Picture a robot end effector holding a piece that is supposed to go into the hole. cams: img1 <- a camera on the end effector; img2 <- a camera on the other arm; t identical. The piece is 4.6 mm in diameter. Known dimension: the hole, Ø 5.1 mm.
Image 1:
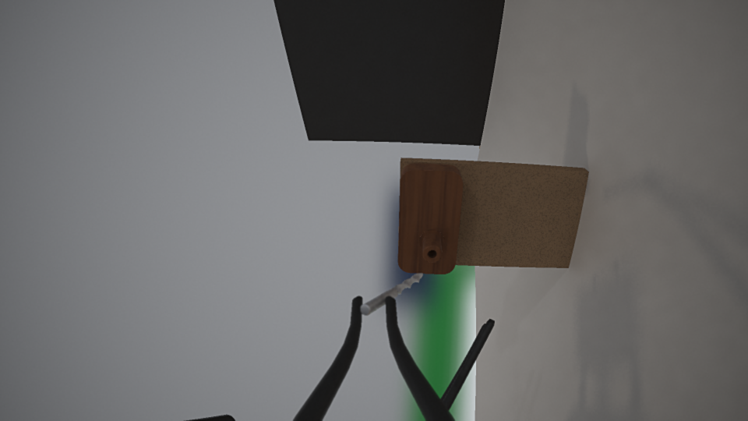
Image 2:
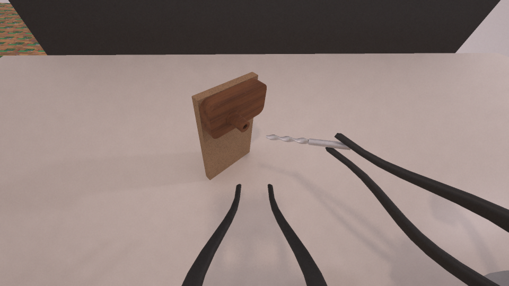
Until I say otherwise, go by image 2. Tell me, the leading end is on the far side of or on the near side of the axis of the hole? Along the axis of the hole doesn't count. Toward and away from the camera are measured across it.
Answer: Near side

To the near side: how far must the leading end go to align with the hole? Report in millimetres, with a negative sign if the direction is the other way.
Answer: -5

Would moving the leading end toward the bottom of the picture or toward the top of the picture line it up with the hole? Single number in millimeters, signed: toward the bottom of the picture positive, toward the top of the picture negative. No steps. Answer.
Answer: 4

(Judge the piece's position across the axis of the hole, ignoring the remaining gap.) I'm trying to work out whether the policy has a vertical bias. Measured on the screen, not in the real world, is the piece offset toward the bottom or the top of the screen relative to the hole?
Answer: Top

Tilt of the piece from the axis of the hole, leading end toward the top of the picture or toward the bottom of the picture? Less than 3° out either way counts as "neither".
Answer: Down

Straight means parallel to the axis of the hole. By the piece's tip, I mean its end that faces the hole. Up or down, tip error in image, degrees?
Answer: Down 26°
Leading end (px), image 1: (419, 276)
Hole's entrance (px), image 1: (432, 254)
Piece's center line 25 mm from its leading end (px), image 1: (400, 288)
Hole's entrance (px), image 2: (245, 127)
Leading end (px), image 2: (266, 136)
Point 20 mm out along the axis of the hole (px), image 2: (262, 139)
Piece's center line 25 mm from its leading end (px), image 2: (297, 140)
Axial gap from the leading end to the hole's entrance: 24 mm
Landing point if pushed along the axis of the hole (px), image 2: (246, 121)
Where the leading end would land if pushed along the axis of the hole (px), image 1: (420, 253)

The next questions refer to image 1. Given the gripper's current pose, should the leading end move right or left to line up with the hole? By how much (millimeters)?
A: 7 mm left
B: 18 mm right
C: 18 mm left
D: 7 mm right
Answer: D

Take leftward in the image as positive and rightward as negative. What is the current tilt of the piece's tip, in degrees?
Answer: -20°

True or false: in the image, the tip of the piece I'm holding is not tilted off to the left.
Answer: True
